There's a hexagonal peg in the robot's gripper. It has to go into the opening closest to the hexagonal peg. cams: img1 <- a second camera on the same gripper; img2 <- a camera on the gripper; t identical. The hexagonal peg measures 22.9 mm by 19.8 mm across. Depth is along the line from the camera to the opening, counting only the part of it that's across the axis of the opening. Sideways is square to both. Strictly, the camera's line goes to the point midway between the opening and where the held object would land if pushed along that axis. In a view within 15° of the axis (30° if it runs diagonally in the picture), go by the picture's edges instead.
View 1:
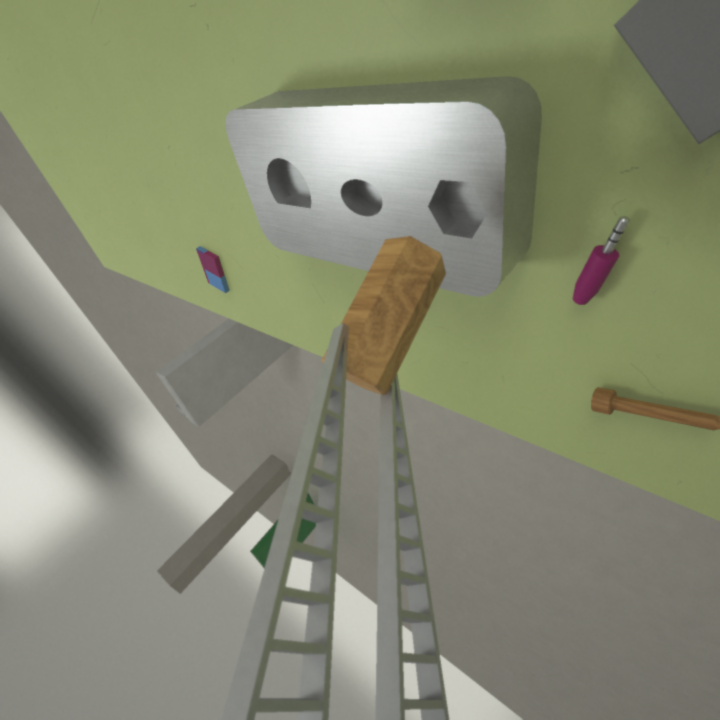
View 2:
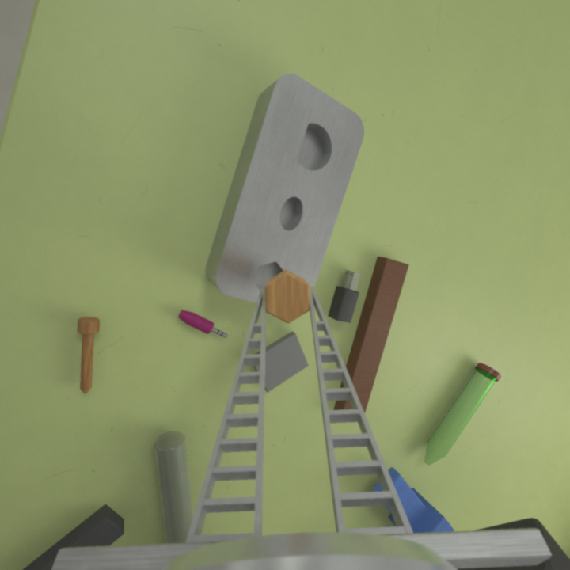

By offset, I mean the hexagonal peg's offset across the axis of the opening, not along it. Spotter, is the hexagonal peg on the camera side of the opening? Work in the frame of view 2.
Yes
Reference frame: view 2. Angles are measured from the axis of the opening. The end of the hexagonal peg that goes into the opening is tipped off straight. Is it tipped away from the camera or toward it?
away
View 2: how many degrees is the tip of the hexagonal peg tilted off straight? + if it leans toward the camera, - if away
-26°
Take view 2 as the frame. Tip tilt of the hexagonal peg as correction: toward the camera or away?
As correction, the tip should be tilted 26° toward the camera.
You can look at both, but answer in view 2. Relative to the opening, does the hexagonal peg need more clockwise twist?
Yes.
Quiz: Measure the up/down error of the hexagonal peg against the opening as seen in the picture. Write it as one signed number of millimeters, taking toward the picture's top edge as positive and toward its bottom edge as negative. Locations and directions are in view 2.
-1.6 mm
